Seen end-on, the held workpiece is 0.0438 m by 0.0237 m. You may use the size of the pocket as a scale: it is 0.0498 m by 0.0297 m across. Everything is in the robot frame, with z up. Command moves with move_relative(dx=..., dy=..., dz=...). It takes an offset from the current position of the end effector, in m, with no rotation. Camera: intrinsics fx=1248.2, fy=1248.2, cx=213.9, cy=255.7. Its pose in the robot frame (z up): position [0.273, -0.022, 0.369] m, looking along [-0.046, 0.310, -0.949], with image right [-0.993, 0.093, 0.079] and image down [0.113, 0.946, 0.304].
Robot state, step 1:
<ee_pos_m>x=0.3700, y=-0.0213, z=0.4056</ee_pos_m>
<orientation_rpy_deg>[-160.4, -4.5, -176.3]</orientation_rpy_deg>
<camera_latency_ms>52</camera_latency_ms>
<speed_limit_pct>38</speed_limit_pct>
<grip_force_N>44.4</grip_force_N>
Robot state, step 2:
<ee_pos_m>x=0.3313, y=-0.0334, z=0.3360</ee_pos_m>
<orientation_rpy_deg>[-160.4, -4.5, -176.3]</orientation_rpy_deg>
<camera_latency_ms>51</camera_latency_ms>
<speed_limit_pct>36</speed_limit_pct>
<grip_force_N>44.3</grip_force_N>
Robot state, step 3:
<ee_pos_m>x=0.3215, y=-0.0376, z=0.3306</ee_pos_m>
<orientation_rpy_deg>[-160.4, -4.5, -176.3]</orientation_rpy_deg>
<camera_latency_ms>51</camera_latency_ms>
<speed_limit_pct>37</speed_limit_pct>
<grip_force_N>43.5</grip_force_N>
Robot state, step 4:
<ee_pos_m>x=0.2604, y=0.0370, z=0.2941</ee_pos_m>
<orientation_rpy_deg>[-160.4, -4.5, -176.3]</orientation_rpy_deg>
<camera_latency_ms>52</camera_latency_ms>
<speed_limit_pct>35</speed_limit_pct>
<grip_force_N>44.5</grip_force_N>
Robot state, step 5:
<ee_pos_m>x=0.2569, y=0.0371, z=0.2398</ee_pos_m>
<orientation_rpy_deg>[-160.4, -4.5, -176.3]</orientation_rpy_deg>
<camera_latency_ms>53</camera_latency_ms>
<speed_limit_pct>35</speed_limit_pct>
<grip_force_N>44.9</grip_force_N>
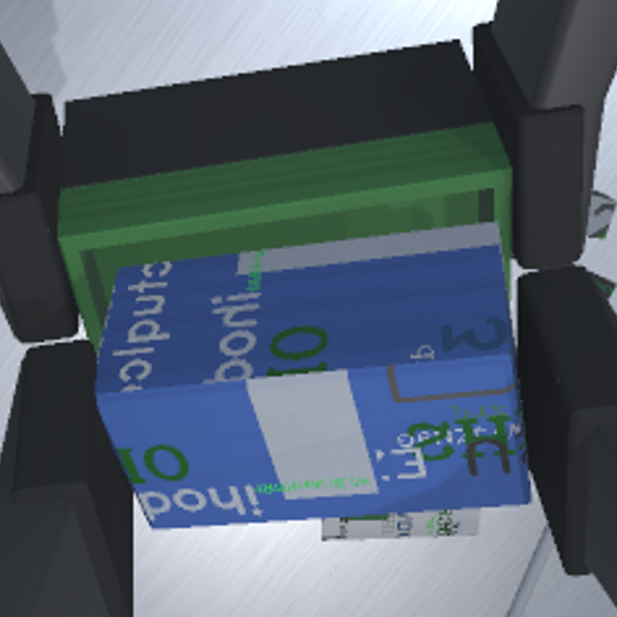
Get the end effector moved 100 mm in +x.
move_relative(dx=0.1000, dy=0.0000, dz=0.0000)
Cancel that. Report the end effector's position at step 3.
x=0.3215, y=-0.0376, z=0.3306
